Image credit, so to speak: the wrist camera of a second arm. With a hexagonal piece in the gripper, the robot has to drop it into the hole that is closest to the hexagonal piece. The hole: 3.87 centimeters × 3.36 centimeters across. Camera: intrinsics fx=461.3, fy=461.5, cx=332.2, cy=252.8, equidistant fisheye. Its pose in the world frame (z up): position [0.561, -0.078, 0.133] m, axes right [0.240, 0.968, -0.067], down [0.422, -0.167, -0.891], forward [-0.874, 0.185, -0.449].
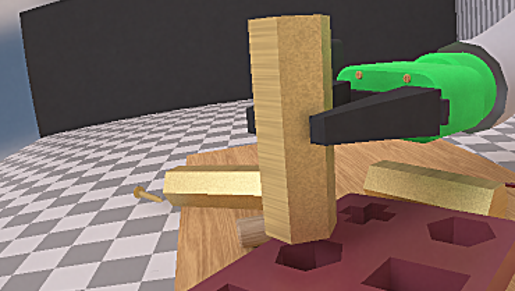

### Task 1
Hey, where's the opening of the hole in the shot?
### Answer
(309, 253)

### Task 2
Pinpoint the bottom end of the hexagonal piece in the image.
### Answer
(301, 228)

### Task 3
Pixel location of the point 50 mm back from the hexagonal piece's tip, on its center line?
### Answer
(295, 132)

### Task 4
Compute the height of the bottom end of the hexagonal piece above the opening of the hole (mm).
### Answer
12.4 mm

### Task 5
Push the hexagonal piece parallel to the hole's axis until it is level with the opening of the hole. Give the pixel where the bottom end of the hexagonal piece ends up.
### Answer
(304, 249)

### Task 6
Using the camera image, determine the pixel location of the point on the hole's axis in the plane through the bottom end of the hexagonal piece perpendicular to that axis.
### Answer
(307, 231)

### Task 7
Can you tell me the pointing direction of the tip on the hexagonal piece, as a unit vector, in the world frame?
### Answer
[-0.02, -0.03, -1.00]

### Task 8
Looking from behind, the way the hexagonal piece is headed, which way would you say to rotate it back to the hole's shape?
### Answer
Counterclockwise.

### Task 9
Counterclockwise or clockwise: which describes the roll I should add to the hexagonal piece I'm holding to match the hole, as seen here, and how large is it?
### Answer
Counterclockwise, 8°.

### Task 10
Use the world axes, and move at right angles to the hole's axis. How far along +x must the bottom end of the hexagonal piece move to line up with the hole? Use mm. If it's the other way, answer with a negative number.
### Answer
5.0

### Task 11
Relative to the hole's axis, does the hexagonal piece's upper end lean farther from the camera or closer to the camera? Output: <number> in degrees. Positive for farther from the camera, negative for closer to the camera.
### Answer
-1

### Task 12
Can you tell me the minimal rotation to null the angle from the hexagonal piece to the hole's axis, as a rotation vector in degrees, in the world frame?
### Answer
[2, -1, 0]

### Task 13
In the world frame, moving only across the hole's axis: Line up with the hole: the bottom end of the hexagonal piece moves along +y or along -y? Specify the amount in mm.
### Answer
+y, 2.0 mm

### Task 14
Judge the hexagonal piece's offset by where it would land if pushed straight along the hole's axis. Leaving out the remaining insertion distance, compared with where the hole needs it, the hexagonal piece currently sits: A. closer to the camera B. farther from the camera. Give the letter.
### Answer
B

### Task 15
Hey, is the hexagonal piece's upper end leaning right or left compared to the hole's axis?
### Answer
Right

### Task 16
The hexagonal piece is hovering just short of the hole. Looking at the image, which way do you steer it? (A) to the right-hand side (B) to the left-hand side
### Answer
A

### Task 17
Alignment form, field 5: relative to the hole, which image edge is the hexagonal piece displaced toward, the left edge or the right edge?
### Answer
Left edge

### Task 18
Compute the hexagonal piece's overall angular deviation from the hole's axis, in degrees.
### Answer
2°
